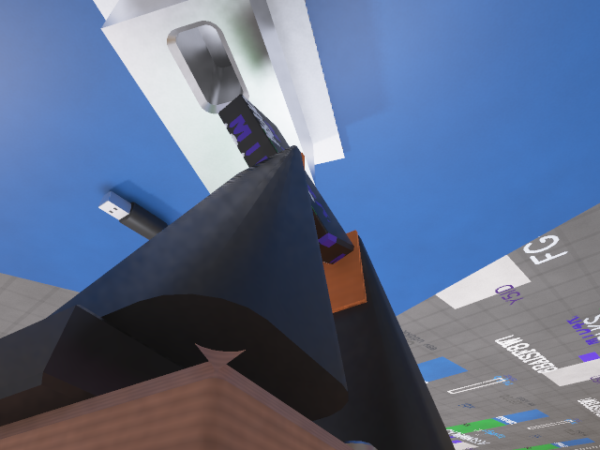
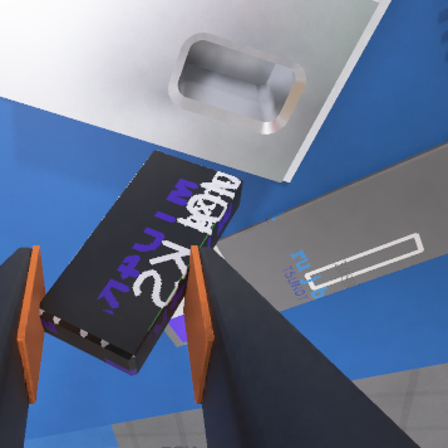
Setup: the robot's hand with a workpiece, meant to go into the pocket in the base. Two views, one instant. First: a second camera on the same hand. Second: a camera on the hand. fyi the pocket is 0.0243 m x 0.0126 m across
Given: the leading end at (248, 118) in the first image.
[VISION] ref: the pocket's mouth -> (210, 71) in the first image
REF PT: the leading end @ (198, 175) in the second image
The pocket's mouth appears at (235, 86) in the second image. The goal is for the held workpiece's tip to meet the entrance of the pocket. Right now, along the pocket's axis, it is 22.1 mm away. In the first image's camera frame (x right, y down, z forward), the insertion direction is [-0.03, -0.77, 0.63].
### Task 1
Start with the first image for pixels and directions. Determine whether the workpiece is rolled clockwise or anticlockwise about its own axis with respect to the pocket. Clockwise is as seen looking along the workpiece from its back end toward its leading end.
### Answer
Anticlockwise
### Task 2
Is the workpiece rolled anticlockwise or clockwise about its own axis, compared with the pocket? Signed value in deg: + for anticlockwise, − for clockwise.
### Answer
+15
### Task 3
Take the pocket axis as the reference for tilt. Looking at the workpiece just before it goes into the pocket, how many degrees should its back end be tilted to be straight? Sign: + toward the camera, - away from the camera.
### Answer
+5°
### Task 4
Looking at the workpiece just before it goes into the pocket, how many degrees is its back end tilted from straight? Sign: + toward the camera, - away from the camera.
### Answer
-5°
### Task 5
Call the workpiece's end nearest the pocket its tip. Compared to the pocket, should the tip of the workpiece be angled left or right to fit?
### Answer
Right.
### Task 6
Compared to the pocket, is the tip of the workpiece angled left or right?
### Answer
Left.
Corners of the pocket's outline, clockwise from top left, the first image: (170, 38), (212, 25), (245, 100), (209, 110)
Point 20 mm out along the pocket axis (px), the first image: (201, 111)
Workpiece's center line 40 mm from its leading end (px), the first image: (323, 240)
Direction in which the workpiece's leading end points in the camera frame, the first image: [-0.48, -0.79, 0.38]
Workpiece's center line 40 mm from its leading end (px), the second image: (94, 329)
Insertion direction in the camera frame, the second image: [0.12, -0.67, 0.74]
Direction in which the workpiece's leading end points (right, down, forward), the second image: [0.51, -0.76, 0.41]
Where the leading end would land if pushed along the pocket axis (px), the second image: (198, 129)
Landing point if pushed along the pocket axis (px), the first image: (252, 74)
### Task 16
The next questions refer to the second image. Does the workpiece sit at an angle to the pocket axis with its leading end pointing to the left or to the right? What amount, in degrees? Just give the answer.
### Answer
Right, 27°
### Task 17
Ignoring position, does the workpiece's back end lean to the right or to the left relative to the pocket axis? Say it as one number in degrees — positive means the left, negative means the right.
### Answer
+27
